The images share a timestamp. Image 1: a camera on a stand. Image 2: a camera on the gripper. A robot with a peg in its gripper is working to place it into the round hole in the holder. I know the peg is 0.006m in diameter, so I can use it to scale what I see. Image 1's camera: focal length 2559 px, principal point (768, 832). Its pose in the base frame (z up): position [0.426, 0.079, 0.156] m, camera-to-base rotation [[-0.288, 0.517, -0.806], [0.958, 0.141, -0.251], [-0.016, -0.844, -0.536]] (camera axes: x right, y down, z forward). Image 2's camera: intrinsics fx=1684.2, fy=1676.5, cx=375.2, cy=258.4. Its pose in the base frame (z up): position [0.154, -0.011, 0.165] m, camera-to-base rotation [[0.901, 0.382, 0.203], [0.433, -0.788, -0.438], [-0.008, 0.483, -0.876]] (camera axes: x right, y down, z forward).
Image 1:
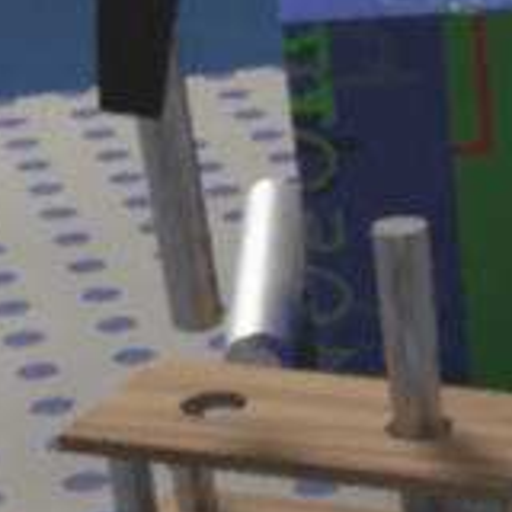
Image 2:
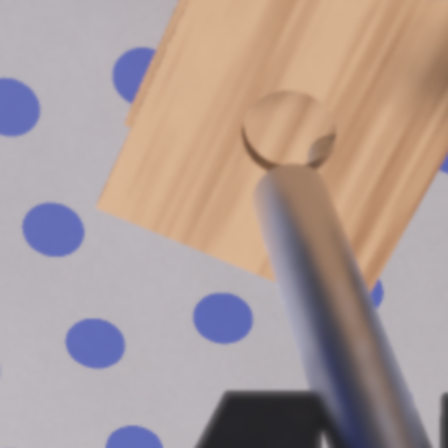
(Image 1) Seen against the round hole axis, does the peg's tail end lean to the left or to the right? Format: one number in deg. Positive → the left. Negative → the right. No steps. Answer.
1.2
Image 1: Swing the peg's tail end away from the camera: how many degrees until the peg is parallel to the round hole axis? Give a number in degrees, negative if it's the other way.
12.0
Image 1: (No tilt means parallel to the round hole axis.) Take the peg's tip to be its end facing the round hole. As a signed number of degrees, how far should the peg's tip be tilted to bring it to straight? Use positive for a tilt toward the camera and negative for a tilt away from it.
+12.0°
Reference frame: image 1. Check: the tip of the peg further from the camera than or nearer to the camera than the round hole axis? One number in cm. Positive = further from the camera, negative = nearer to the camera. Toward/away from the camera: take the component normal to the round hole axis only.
-0.06
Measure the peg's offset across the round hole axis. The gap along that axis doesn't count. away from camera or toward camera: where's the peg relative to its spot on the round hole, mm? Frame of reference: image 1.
toward camera, 0.6 mm
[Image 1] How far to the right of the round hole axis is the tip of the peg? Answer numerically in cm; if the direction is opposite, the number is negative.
-0.05
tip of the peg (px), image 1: (197, 319)
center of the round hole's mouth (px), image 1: (213, 404)
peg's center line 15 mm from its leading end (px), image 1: (177, 205)
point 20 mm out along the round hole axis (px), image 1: (190, 242)
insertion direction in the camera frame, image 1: [0.02, 0.84, 0.54]
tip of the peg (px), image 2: (290, 197)
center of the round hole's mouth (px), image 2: (289, 134)
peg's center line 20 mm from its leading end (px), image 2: (336, 328)
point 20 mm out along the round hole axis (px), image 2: (275, 247)
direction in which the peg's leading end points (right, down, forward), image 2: [-0.20, -0.48, 0.86]
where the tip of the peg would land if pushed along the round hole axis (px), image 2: (297, 139)
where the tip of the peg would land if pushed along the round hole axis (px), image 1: (209, 406)
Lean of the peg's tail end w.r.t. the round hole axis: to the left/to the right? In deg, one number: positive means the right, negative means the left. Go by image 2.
12.0
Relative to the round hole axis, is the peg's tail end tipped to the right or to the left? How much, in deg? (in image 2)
12.0° right
